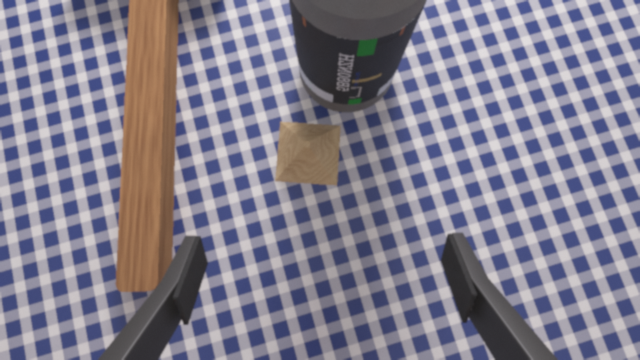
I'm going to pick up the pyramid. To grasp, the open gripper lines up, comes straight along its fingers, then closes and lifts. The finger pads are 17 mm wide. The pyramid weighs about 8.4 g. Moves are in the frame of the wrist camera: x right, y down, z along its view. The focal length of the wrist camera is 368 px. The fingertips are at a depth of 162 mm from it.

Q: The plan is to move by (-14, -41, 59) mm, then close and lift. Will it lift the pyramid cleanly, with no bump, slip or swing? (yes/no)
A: no

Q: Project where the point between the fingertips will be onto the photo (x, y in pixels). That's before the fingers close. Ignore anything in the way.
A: (299, 162)

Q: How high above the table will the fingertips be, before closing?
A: 22 mm

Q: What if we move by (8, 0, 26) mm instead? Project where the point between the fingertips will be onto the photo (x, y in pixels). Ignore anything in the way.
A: (339, 238)

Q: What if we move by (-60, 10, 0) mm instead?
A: (188, 271)

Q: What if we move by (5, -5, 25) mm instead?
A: (332, 229)

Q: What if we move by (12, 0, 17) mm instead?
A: (347, 241)
